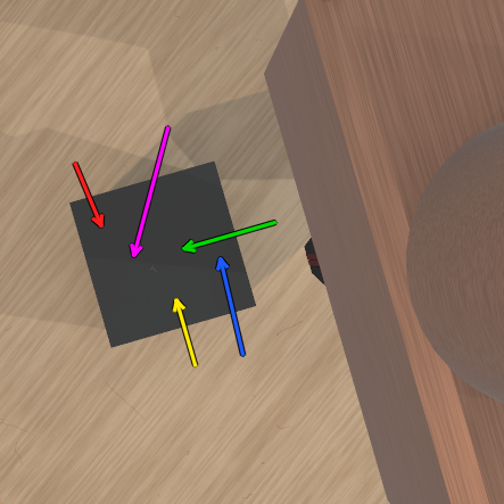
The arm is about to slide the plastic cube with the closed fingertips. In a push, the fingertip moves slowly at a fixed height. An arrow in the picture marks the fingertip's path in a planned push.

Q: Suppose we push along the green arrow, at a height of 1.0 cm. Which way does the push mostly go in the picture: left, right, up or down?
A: left

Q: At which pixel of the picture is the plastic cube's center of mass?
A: (164, 254)

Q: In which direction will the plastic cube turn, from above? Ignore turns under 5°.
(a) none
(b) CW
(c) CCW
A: a
